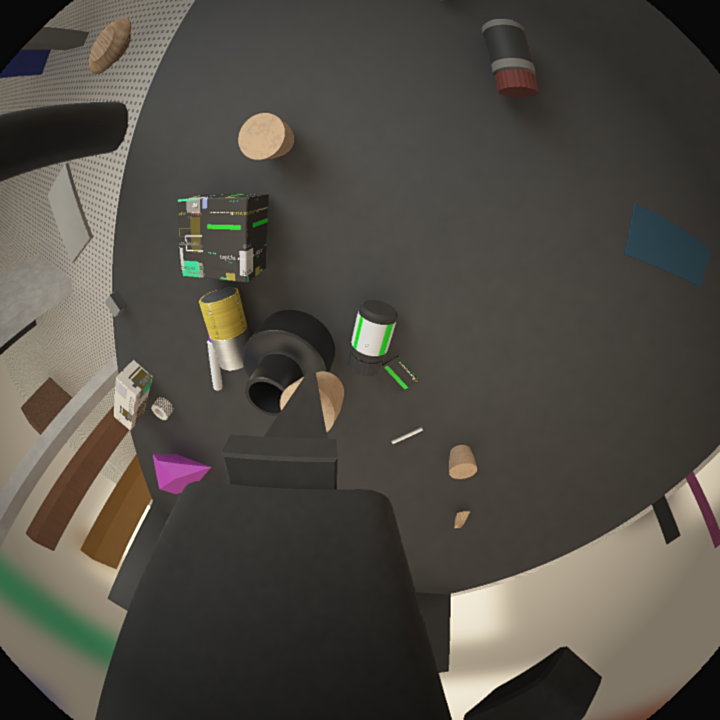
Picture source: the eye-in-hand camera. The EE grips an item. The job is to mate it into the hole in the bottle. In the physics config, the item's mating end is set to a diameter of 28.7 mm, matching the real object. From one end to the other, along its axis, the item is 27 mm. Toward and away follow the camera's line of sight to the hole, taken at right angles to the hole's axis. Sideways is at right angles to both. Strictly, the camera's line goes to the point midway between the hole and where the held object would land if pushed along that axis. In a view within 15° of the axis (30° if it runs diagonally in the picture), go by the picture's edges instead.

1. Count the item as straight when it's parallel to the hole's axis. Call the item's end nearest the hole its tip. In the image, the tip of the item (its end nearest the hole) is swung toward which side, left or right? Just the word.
right

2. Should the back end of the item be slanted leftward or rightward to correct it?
It should be slanted rightward.

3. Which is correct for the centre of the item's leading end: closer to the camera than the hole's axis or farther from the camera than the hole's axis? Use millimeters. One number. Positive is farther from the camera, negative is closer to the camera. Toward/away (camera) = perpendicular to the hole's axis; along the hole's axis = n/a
-34.5

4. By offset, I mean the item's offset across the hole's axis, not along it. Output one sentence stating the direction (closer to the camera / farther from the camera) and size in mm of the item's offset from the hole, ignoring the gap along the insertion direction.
The item is 34.5 mm closer to the camera.

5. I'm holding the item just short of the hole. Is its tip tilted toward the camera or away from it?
Away from the camera.

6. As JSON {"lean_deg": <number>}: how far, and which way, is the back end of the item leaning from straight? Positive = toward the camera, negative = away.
{"lean_deg": 12}

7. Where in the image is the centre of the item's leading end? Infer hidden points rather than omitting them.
(325, 390)

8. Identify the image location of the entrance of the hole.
(267, 398)

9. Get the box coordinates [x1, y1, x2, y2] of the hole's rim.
[248, 381, 287, 413]

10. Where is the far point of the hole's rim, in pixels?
(263, 410)

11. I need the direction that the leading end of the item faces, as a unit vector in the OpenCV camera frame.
[0.25, -0.29, 0.92]

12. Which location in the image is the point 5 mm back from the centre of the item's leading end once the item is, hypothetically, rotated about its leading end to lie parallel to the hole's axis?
(323, 395)

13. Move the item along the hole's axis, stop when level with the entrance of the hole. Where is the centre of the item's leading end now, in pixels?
(327, 383)
